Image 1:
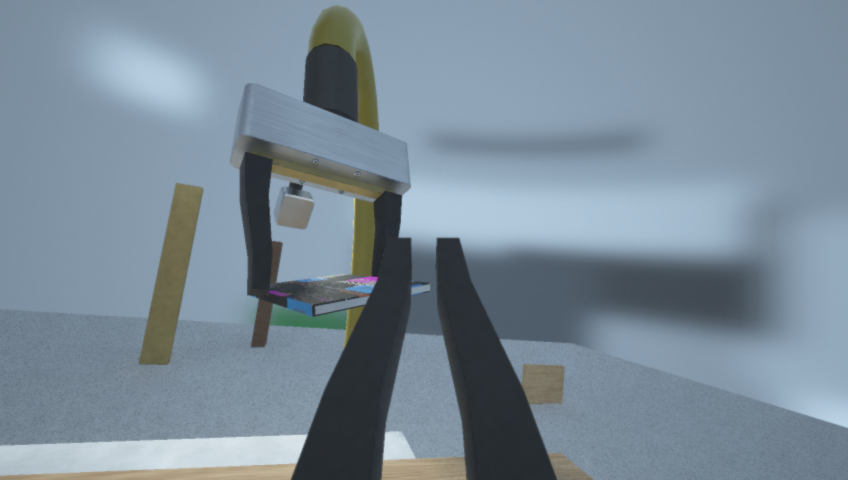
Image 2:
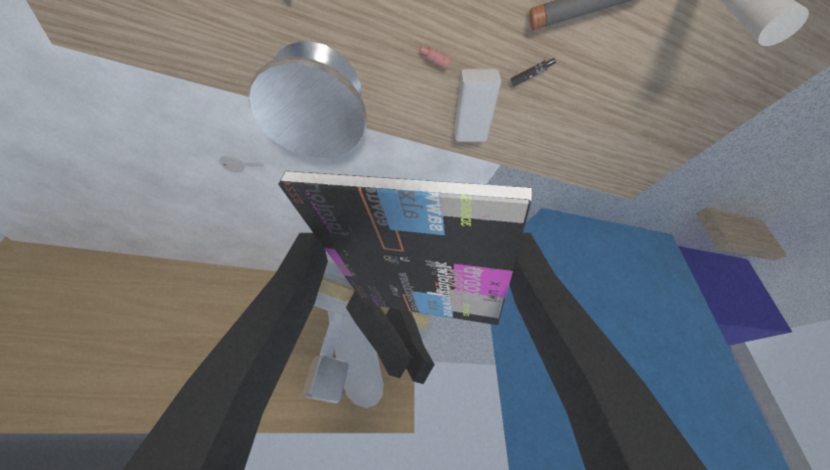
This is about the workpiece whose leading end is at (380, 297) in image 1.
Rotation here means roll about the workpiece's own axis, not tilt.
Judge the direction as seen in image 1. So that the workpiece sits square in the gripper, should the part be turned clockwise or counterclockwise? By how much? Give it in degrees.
12° clockwise

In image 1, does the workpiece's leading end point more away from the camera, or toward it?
Toward

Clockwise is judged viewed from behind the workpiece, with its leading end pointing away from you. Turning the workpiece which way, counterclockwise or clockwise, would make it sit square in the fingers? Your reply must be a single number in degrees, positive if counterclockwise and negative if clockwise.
+12

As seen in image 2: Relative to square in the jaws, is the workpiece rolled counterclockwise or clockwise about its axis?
Clockwise
